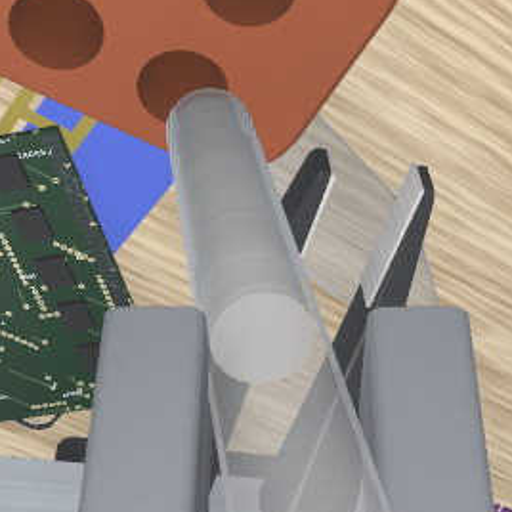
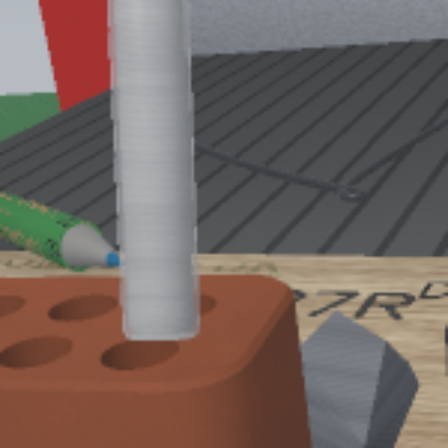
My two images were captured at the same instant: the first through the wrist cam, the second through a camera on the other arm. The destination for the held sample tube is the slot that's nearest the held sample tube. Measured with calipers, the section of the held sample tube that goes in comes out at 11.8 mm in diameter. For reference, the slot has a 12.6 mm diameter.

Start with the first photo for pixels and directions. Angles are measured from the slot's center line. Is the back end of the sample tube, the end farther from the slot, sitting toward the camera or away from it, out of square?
Toward the camera
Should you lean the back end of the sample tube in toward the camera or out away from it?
away
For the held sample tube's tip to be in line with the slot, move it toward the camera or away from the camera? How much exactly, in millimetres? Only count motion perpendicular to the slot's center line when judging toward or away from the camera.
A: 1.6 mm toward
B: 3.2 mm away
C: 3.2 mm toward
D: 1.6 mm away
C
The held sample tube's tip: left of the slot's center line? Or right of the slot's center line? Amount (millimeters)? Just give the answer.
Right, 4.0 mm
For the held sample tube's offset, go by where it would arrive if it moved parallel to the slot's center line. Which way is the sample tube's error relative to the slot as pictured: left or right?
Right
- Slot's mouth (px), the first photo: (182, 89)
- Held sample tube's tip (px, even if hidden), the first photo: (208, 126)
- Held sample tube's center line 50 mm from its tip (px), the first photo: (257, 316)
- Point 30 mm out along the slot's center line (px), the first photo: (164, 233)
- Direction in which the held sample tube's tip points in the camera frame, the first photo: [-0.16, -0.44, 0.88]
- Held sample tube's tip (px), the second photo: (161, 336)
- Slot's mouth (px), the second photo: (139, 352)
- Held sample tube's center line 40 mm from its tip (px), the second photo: (150, 64)
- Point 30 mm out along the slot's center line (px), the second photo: (104, 164)
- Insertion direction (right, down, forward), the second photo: [0.12, 0.88, 0.46]
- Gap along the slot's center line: 3.5 mm
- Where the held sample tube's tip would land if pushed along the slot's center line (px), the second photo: (165, 357)
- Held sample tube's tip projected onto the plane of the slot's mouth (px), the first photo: (209, 112)
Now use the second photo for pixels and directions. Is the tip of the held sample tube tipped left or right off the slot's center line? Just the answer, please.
Left
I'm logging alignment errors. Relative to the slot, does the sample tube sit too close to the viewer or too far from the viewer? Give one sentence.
It sits too close to the viewer.
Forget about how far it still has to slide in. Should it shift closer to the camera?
No
